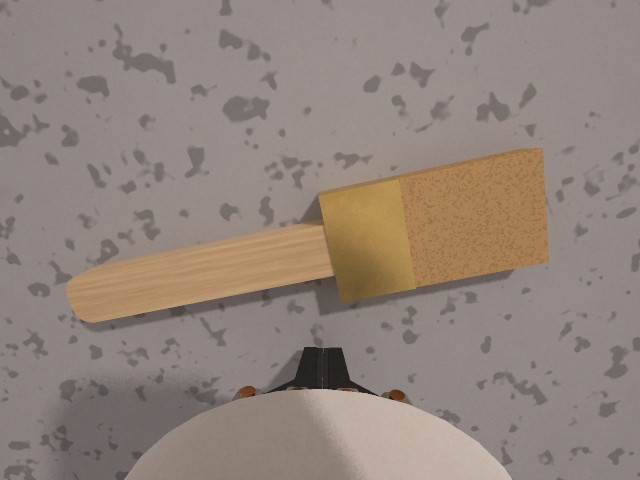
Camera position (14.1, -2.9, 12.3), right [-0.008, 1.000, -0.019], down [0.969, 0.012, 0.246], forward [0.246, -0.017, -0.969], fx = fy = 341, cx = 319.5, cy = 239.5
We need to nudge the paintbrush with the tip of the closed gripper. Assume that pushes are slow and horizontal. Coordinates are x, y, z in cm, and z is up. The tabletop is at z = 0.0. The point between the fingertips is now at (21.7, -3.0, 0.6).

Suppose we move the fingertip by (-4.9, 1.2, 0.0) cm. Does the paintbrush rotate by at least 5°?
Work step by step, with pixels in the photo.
The push goes from (322, 357) to (359, 235).
In the photo, it goes mostly up.
The center of mass is at (332, 245).
The push's line passes right of the center of mass.
Pushing up, right of the center of mass, turns it counterclockwise.
Answer: Yes.
